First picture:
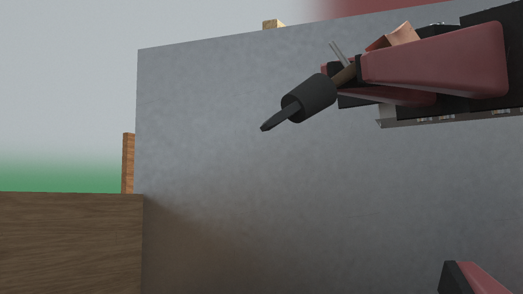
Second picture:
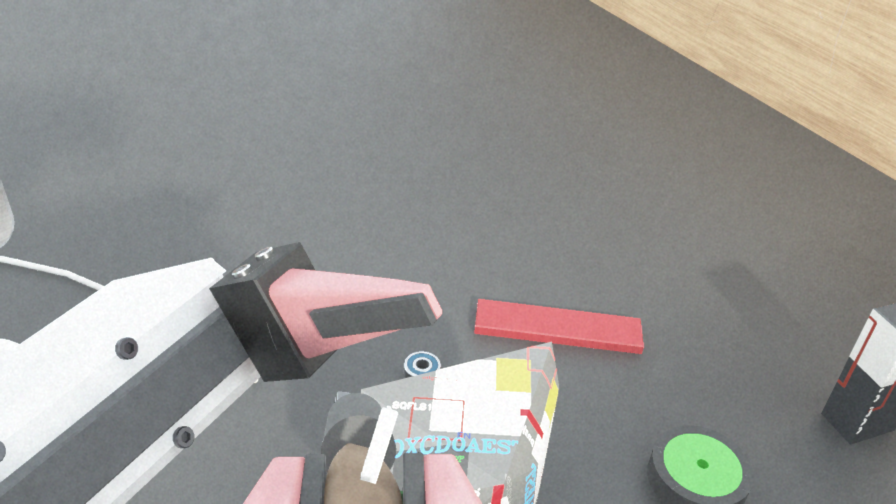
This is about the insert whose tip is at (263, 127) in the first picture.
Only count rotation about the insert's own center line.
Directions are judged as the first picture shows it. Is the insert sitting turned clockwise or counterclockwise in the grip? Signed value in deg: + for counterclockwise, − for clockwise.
+17
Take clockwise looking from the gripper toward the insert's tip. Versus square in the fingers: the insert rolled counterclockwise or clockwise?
Clockwise
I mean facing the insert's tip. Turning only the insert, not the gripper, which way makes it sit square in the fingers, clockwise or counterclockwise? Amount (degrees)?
Clockwise, 17°
